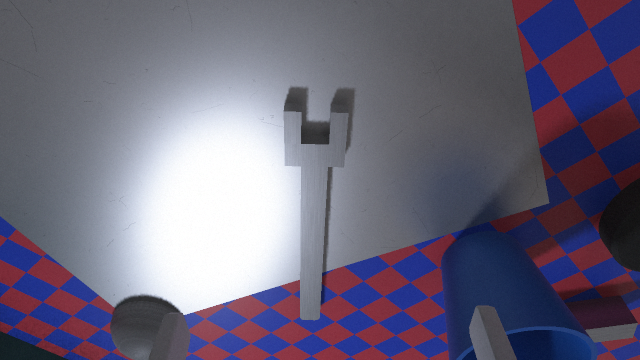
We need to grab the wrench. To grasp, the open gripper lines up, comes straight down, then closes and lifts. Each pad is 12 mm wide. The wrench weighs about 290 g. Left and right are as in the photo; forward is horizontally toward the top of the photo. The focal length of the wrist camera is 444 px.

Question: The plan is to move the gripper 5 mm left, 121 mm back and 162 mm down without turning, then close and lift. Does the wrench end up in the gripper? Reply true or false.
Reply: true

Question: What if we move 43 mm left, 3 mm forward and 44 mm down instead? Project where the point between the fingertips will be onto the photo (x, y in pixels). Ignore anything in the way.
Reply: [189, 193]

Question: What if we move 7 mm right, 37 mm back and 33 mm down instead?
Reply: [344, 300]

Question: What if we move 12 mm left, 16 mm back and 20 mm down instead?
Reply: [285, 292]

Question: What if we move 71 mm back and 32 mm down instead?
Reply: [324, 354]

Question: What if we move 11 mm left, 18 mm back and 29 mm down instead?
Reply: [290, 273]

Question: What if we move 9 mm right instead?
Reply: [368, 320]
